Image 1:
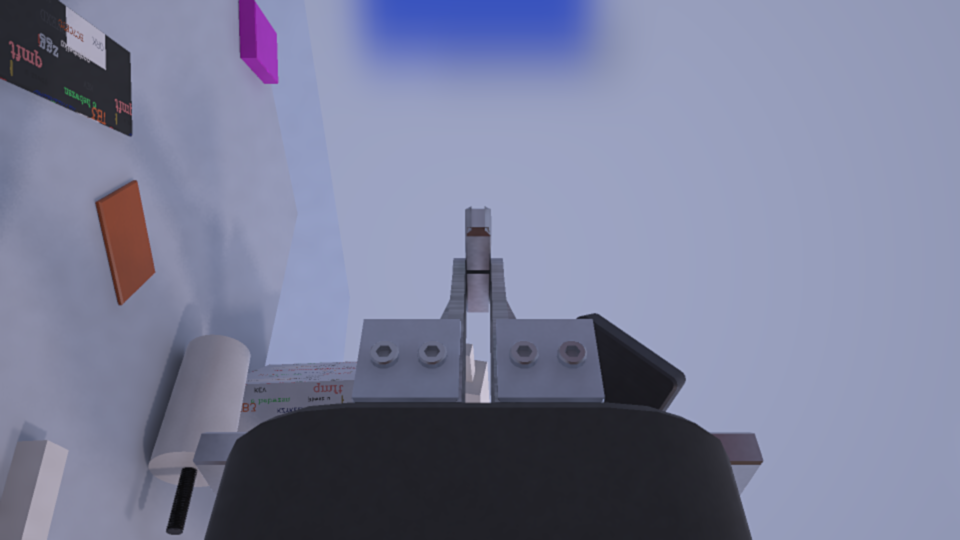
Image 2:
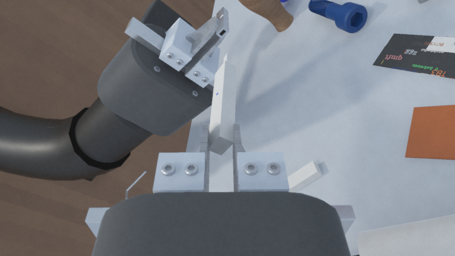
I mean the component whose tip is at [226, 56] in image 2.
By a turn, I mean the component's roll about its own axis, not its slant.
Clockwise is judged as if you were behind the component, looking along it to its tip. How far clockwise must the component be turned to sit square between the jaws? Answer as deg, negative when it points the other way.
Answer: -31
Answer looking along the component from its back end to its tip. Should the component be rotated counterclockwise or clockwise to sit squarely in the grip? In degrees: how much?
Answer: Counterclockwise, 31 degrees
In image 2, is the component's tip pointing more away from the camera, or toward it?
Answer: Away
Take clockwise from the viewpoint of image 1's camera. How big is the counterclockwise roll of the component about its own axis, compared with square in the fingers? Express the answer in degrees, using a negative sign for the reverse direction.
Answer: 31
